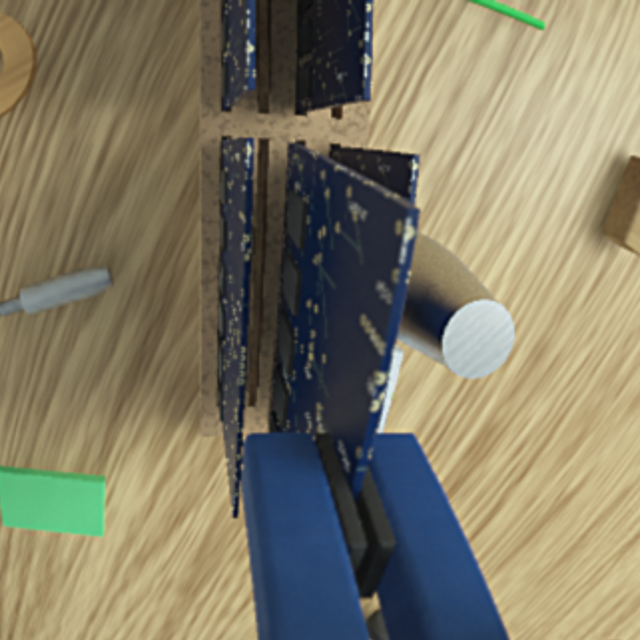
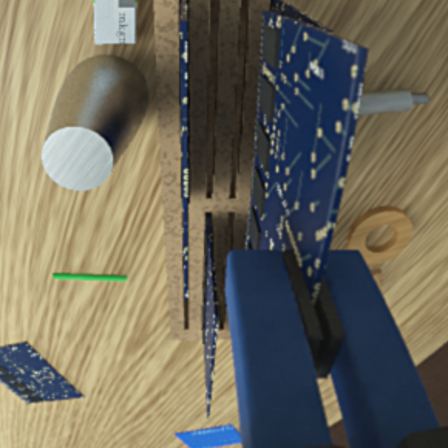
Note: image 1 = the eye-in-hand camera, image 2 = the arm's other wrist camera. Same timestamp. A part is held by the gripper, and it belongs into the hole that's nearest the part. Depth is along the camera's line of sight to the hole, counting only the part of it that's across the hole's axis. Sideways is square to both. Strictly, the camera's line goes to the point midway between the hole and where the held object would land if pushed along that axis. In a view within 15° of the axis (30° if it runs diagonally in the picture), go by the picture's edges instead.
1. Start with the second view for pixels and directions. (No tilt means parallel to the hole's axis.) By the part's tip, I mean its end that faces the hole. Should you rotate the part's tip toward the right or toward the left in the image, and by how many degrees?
Toward the right, 2°
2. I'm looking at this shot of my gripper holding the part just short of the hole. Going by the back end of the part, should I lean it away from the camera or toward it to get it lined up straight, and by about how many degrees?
Away from the camera, 5°
